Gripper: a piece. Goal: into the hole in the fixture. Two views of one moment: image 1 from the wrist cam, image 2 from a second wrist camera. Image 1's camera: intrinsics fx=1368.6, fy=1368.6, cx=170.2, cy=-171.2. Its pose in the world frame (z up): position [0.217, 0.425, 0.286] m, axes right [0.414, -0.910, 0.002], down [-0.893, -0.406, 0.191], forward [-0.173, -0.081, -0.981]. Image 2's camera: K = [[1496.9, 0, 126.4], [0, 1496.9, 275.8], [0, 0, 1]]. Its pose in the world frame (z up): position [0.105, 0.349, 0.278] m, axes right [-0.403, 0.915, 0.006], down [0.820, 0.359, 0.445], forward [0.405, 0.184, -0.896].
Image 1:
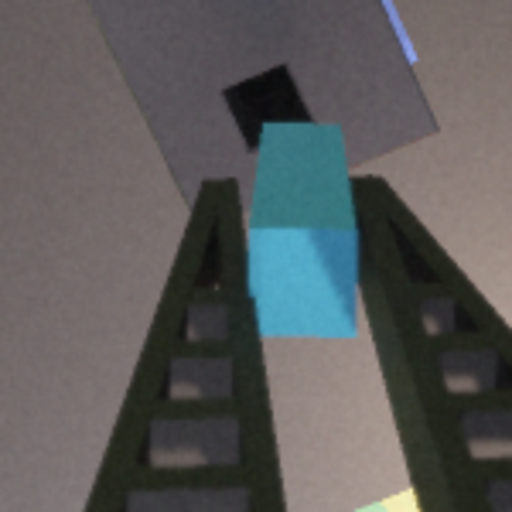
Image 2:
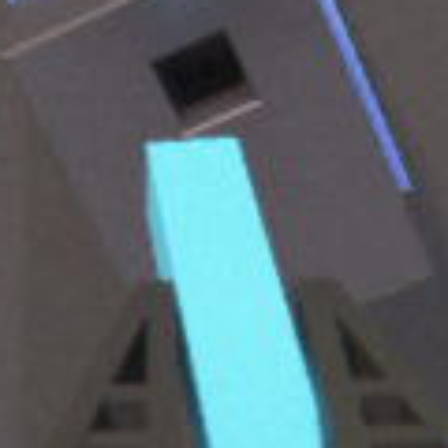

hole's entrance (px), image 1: [267, 107]
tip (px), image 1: [302, 162]
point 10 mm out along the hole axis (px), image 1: [272, 137]
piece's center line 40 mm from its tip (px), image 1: [302, 259]
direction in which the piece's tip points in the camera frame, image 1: [0.10, 0.02, 1.00]
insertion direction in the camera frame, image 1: [0.00, -0.19, 0.98]
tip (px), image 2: [190, 177]
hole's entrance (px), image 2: [204, 83]
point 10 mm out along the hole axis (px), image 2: [208, 112]
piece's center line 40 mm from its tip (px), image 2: [255, 440]
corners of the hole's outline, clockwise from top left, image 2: [150, 65], [224, 31], [256, 101], [184, 133]
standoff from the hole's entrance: 23.1 mm
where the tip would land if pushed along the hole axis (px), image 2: [182, 103]
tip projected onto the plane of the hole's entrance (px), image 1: [286, 90]

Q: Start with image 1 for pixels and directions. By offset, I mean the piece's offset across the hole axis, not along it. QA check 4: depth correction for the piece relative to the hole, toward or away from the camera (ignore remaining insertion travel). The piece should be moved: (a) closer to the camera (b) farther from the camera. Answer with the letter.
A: b

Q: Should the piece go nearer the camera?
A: No

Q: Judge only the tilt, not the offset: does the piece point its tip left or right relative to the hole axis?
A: right

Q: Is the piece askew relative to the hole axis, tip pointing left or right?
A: right

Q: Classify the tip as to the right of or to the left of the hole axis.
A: right

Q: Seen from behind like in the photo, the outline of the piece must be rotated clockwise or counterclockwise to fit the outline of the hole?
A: counterclockwise

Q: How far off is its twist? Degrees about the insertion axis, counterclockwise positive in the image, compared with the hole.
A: -24

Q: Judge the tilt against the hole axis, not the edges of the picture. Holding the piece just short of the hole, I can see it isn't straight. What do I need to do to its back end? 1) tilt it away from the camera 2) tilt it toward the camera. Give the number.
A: 1
